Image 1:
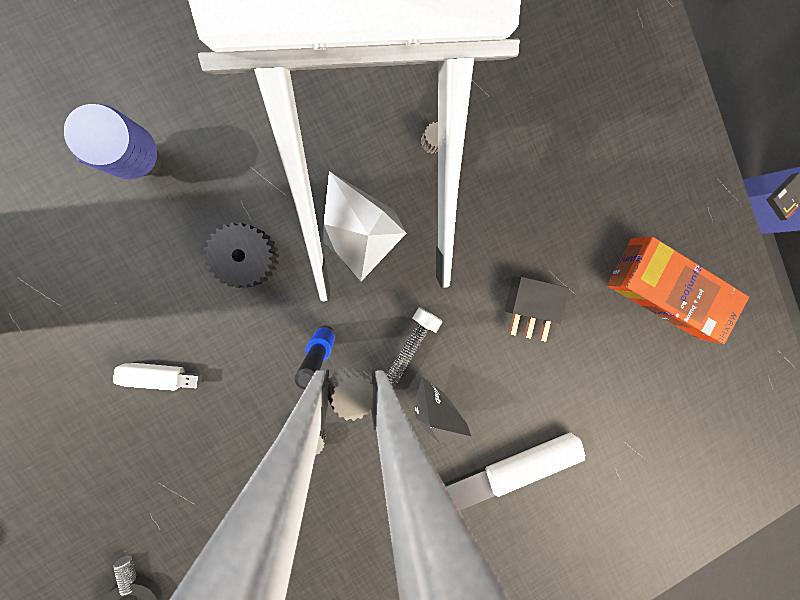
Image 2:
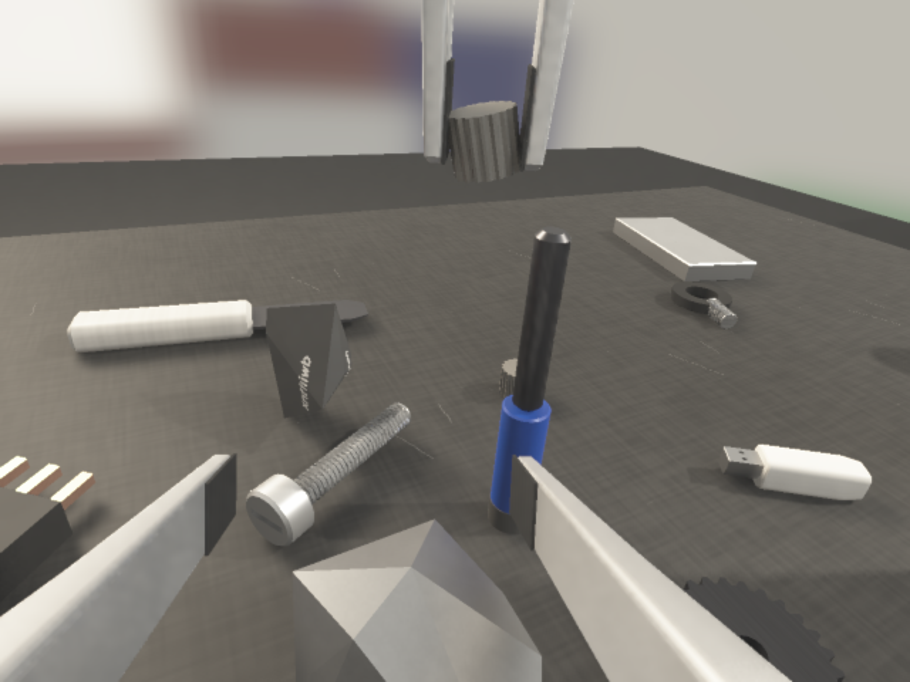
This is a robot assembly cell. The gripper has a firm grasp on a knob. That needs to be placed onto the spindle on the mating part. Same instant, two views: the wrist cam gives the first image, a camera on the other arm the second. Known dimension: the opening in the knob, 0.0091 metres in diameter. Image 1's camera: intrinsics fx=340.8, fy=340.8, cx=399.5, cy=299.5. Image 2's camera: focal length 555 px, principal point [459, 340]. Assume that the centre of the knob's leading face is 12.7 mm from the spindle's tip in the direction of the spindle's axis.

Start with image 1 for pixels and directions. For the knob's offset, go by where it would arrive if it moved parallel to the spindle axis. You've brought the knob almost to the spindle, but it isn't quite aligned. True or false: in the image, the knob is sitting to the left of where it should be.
False

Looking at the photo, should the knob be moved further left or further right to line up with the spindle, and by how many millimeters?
Further left, 16.2 mm

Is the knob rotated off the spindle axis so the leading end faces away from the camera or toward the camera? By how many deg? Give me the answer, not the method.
Away, 6 deg

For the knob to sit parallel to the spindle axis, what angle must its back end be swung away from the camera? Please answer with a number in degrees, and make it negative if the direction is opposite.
+6

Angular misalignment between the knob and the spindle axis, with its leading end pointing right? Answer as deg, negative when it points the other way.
-12

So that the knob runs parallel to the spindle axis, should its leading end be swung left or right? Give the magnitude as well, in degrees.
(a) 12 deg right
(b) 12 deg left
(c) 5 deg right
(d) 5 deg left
a

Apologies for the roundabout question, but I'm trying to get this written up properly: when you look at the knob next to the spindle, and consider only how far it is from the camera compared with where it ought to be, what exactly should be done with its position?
Move it farther from the camera
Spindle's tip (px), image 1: [305, 380]
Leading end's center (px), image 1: [346, 387]
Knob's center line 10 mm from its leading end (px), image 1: [352, 395]
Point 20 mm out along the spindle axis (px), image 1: [296, 398]
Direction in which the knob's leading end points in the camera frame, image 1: [-0.35, -0.03, 0.94]
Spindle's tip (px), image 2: [554, 230]
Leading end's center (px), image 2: [488, 171]
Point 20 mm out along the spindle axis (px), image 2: [567, 142]
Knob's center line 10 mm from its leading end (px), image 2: [482, 125]
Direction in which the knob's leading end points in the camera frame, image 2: [0.16, 0.83, 0.53]
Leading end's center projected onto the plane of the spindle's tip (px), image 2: [483, 226]
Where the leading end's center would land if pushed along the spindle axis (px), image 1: [346, 377]

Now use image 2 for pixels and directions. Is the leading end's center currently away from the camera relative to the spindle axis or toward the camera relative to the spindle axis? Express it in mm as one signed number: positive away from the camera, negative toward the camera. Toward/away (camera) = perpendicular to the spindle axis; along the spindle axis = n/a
-2.7

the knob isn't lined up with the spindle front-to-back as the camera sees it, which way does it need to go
back, away from the camera
